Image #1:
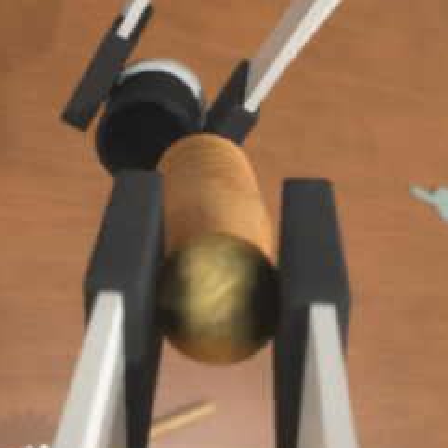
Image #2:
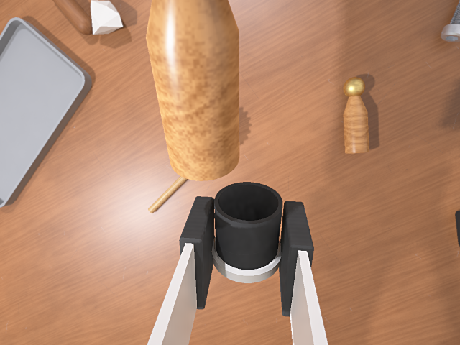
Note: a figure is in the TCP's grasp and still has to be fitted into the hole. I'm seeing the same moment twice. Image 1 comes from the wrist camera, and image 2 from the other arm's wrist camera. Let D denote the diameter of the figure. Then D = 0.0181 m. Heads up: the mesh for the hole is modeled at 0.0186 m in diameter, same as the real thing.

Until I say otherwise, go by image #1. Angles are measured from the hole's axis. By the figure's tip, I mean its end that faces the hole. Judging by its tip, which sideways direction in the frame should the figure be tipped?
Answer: Right
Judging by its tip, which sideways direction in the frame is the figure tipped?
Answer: Left
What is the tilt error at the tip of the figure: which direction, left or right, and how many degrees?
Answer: Left, 3°
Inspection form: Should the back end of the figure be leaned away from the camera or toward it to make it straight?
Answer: The back end should be leaned 9° away from the camera.
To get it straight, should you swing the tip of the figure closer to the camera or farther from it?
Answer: closer
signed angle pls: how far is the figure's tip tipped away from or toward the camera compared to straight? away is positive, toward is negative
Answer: +9°
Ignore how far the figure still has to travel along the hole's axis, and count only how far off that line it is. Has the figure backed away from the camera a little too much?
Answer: No
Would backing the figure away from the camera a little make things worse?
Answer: No
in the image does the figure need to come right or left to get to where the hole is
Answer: left
